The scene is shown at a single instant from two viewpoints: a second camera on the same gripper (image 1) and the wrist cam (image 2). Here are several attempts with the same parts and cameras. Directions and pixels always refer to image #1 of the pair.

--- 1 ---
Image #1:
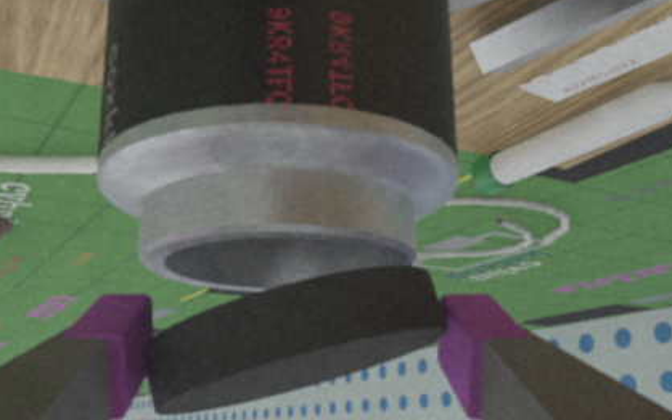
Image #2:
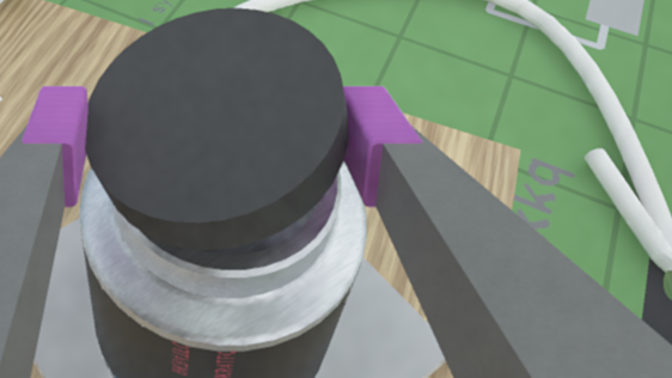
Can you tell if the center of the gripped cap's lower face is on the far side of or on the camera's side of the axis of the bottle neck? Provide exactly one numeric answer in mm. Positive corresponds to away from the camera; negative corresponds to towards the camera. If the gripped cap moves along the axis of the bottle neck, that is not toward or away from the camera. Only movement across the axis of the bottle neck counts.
2.9

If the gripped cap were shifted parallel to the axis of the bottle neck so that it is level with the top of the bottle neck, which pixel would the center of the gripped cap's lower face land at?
[287, 270]

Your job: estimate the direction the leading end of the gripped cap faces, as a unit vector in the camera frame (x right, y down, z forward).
[-0.26, -0.93, 0.27]

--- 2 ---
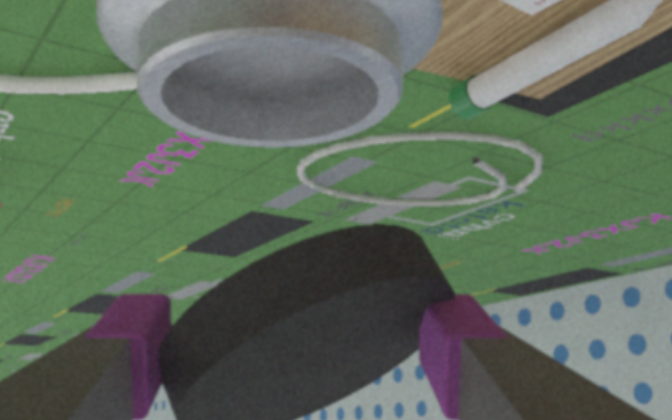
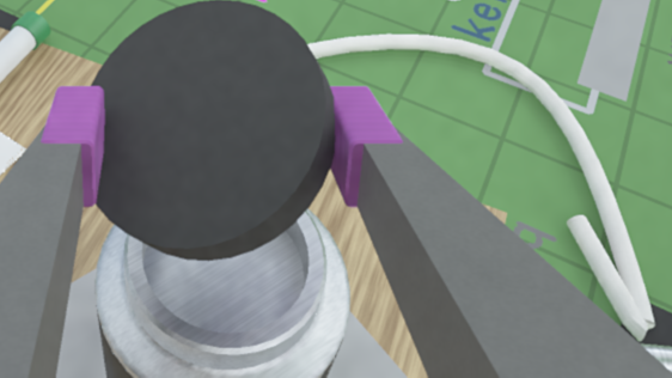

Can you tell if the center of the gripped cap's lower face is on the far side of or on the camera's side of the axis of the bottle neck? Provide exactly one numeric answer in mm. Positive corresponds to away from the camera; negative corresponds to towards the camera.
5.8

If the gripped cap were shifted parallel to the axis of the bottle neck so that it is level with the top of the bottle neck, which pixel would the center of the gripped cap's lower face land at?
[295, 112]

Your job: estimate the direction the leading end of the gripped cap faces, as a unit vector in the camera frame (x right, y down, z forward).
[-0.41, -0.79, 0.46]

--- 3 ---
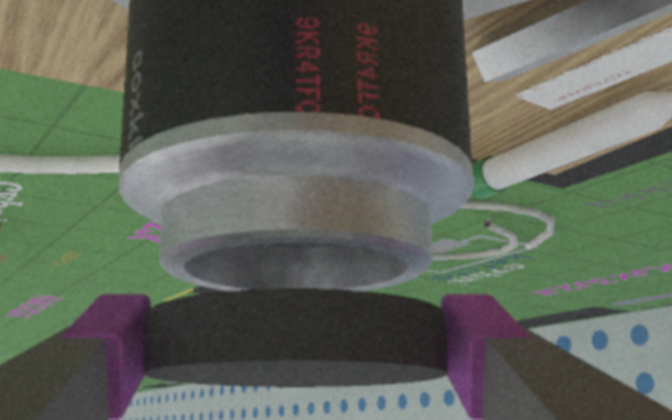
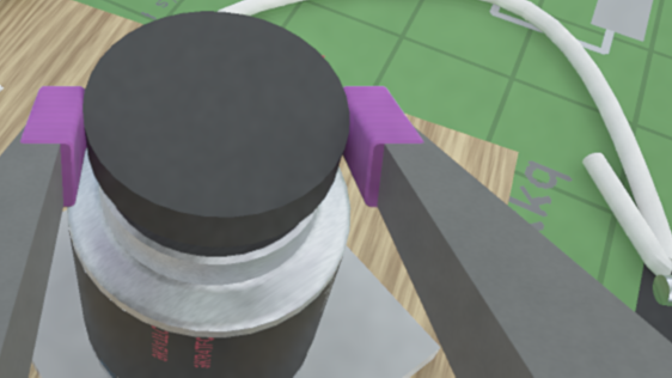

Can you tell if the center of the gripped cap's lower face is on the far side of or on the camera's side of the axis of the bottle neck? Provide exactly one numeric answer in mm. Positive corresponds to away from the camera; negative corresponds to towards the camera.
0.0

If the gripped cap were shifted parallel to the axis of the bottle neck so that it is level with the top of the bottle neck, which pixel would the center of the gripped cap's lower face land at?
[295, 270]

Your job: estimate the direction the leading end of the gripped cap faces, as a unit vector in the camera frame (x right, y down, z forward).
[0.00, -0.97, 0.26]

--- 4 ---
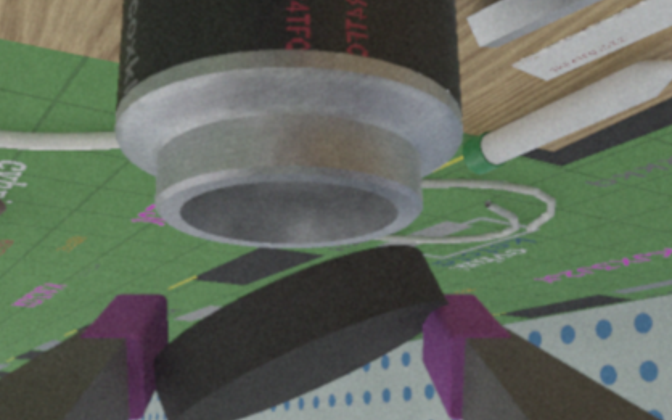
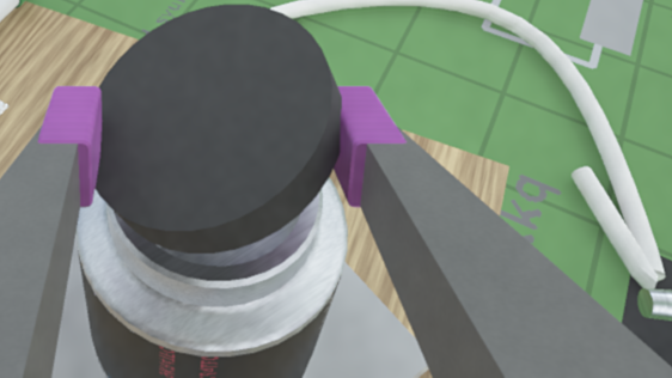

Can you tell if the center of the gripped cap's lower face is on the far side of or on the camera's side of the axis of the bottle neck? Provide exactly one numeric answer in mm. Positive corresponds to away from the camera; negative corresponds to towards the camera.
0.0

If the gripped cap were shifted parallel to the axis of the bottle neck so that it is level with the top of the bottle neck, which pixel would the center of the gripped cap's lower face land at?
[289, 216]

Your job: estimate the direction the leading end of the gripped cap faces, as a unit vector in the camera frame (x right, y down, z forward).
[-0.40, -0.86, 0.30]

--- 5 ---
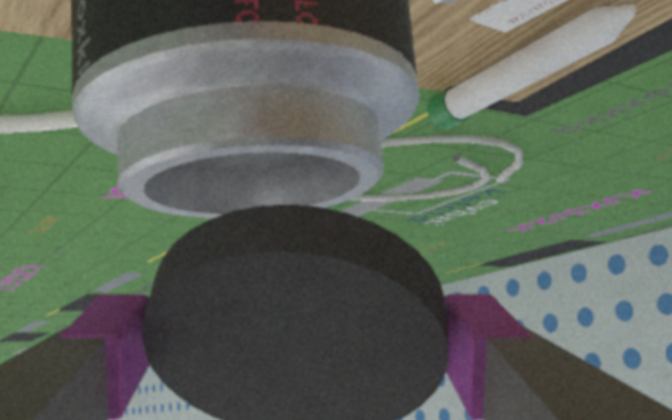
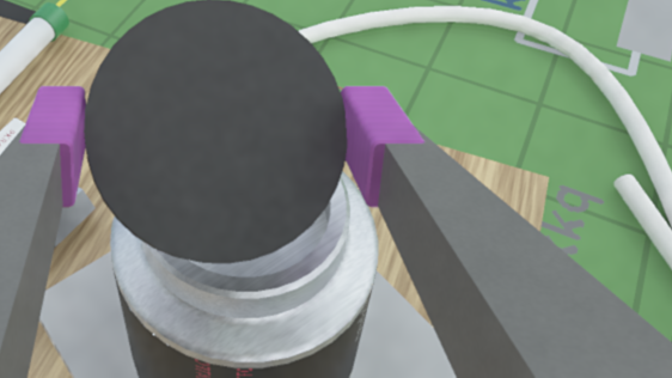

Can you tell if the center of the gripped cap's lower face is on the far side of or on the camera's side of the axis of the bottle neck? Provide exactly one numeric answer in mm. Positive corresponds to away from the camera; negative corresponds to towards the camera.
0.1

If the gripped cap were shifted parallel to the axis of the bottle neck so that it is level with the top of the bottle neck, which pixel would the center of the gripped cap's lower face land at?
[289, 185]

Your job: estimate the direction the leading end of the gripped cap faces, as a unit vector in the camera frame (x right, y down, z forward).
[0.08, -0.71, 0.70]

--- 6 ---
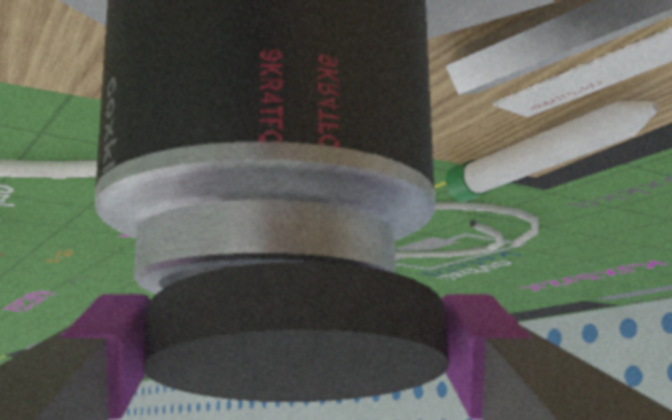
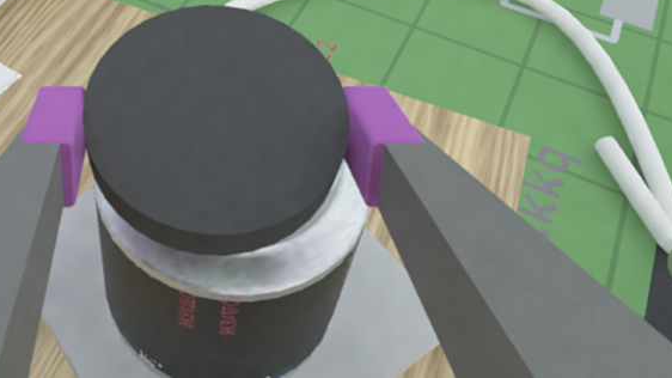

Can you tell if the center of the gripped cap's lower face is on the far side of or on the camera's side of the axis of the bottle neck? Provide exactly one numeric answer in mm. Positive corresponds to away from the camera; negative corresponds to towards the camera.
-7.1

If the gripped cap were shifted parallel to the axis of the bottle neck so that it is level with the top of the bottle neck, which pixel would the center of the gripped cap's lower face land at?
[295, 279]

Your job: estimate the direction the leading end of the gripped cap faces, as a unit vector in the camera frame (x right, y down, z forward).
[-0.01, -0.92, 0.39]
